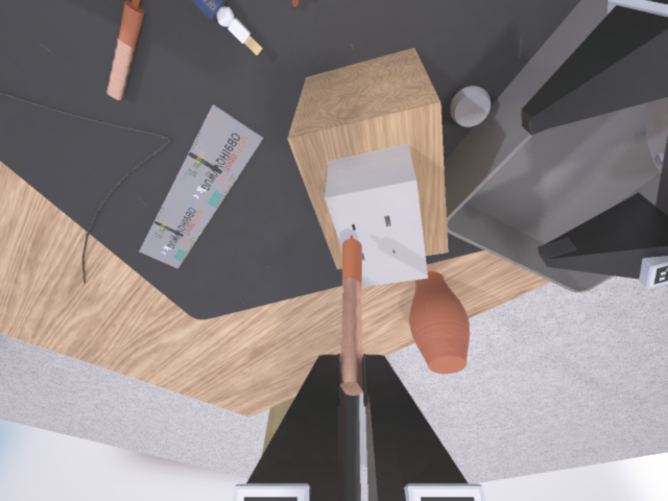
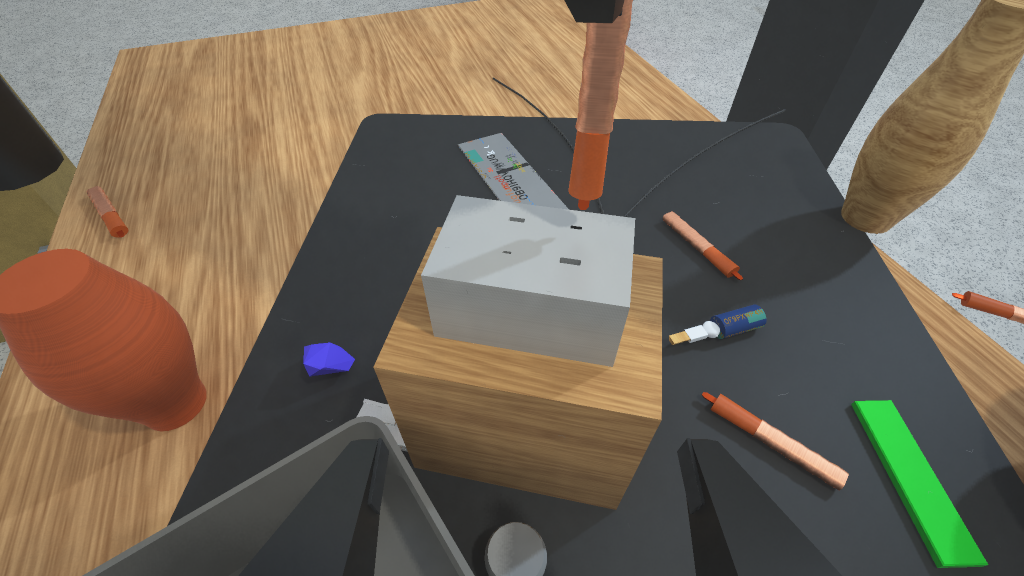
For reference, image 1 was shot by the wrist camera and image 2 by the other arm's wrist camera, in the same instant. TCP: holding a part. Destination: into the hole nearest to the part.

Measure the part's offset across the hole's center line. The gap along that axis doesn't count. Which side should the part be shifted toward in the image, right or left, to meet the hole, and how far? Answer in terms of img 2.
Left, 1.4 mm

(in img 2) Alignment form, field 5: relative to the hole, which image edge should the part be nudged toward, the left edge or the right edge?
Left edge

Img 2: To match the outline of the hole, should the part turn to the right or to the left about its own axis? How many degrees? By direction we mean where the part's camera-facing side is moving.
Can't tell exactly from this view: somewhere between 13° left and 21° right. A closer look or another angle would help.

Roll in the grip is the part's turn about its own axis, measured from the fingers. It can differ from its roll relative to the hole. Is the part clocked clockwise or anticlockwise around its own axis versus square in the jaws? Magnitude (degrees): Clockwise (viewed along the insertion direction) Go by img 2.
Unclear from this view: somewhere between 4° anticlockwise and 38° anticlockwise. A closer look or another angle would help.
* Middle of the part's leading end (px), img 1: (352, 236)
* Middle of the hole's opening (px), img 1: (353, 227)
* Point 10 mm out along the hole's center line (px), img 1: (353, 241)
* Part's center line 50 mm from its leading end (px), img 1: (351, 328)
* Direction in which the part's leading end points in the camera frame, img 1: [0.04, -0.69, 0.72]
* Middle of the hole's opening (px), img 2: (576, 227)
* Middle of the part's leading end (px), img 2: (582, 209)
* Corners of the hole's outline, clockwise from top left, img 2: (570, 225), (582, 227), (581, 229), (570, 228)
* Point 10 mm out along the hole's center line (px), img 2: (579, 204)
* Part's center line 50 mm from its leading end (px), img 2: (603, 57)
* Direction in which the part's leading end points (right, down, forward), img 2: [0.00, 0.66, 0.75]
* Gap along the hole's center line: 8.0 mm
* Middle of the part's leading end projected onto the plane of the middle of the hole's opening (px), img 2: (580, 227)
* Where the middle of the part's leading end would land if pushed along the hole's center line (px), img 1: (352, 225)
